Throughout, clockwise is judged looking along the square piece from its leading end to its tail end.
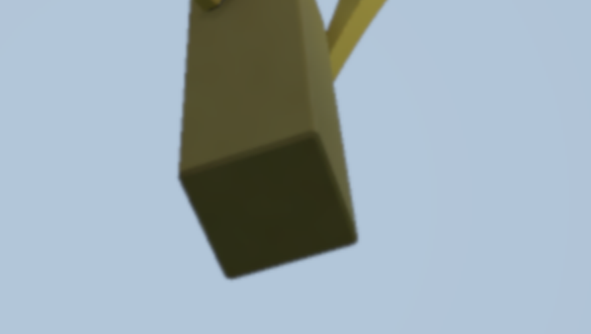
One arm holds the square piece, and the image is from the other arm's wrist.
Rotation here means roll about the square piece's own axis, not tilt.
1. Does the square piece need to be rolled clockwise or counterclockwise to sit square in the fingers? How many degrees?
counterclockwise, 19°
